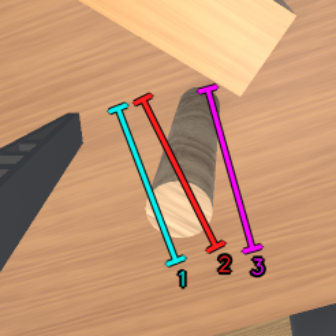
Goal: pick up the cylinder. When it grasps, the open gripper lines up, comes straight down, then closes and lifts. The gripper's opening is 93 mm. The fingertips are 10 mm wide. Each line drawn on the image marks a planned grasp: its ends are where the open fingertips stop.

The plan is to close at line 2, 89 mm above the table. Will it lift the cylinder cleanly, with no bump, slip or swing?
Yes.
